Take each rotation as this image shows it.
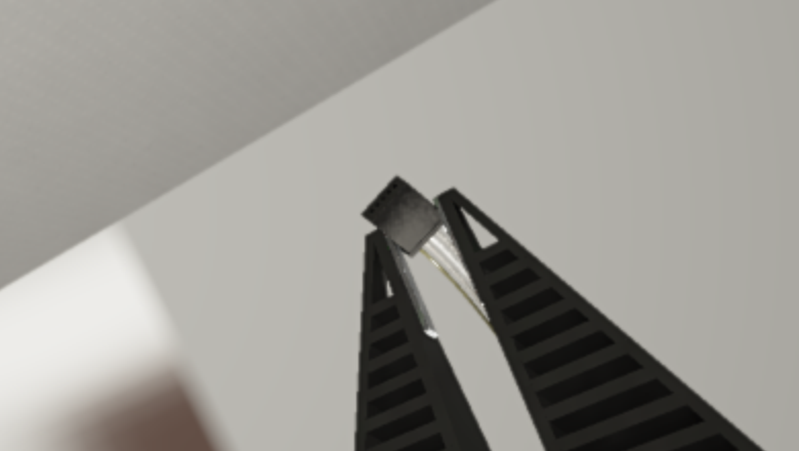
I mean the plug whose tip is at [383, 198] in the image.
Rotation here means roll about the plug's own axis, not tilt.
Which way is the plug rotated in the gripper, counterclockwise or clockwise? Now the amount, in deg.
23.3° counterclockwise
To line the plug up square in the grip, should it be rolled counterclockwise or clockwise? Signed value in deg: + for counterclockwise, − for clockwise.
-23.3
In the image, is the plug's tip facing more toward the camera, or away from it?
toward
